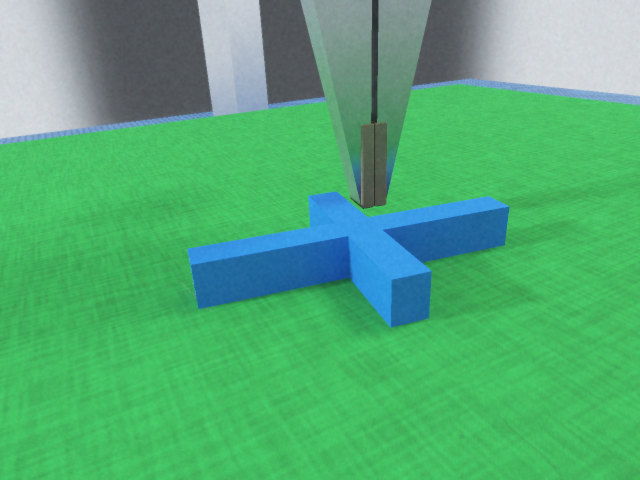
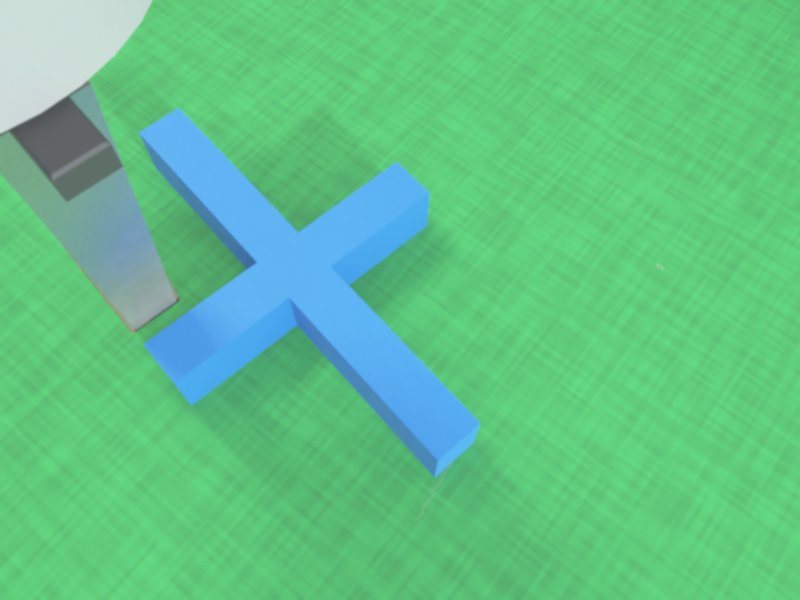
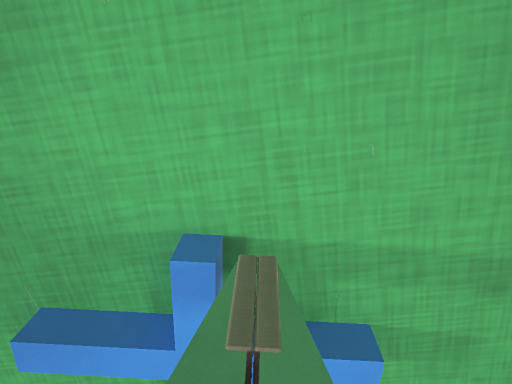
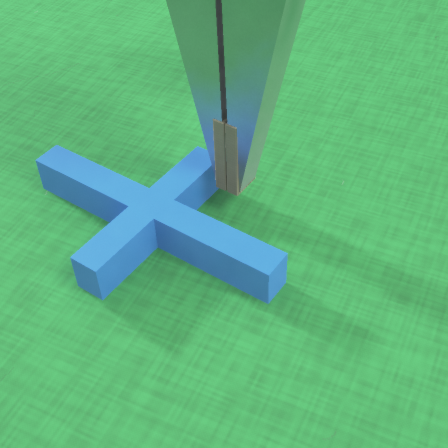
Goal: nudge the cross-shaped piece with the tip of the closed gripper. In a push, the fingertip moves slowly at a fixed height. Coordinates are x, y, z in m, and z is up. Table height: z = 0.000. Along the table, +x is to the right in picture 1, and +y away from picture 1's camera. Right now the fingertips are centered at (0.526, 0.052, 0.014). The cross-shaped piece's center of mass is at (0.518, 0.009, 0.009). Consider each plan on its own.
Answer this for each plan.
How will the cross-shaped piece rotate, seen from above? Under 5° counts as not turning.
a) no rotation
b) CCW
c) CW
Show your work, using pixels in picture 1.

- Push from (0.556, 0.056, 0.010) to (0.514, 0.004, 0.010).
Center of mass: (358, 246)
Path: (425, 202) to (349, 250)
The line of the push goes through the center of mass.
That leaves almost no lever to turn it.
Answer: a

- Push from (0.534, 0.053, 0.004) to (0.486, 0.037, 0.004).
Center of mass: (358, 246)
Path: (384, 217) to (288, 234)
Looking along the push, its line passes 0.037 m right of the center of mass.
Pushing on the right turns it counterclockwise.
Answer: b

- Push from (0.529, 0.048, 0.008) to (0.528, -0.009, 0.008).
Center of mass: (358, 246)
Path: (376, 215) to (387, 269)
Looking along the push, its line passes 0.010 m left of the center of mass.
Pushing on the left turns it clockwise.
Answer: c

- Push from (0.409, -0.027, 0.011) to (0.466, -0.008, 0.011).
Center of mass: (358, 246)
Path: (64, 298) to (229, 267)
The line of the push goes through the center of mass.
That leaves almost no lever to turn it.
Answer: a

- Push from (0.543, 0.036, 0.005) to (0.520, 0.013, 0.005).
Center of mass: (358, 246)
Path: (408, 228) to (362, 251)
Looking along the push, its line passes 0.001 m right of the center of mass.
That leaves almost no lever to turn it.
Answer: a
